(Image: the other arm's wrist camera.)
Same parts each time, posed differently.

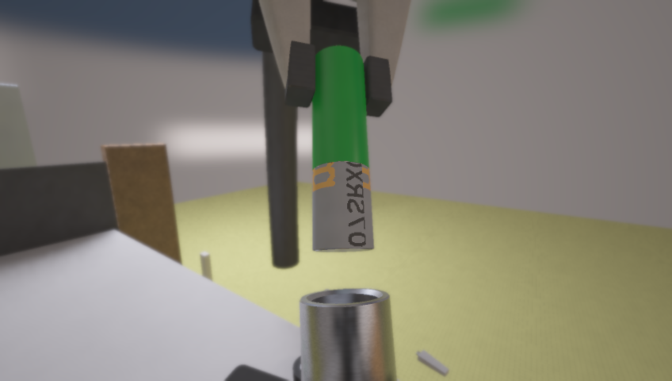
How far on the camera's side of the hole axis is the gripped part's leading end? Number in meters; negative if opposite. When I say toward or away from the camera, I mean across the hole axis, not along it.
+0.0025

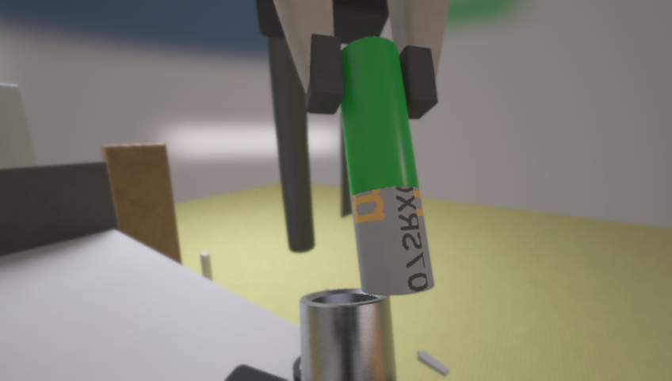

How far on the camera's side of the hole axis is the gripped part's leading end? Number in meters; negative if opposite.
+0.0106

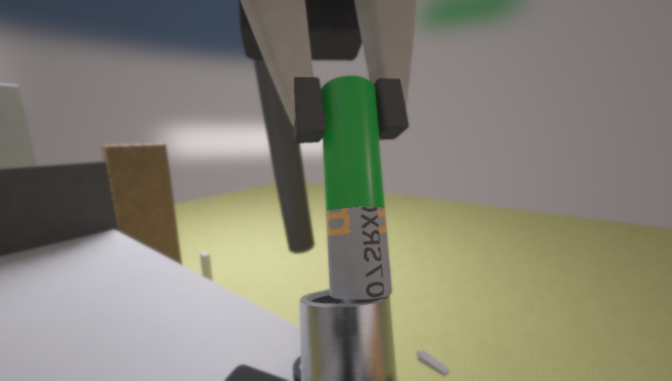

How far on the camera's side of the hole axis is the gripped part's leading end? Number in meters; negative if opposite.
+0.0005
